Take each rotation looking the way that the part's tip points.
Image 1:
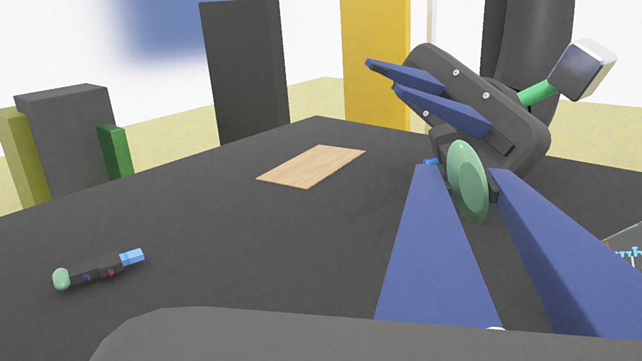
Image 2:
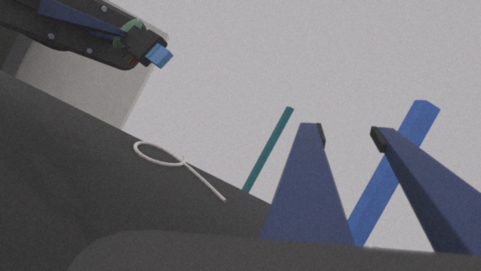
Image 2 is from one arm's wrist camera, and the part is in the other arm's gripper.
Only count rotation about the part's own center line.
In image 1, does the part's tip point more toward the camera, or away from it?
Away

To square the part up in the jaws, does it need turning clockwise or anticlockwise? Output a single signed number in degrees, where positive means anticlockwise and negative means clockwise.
-21

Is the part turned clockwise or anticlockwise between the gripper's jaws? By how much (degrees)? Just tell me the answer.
Anticlockwise, 21°

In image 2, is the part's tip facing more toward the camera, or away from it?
Toward
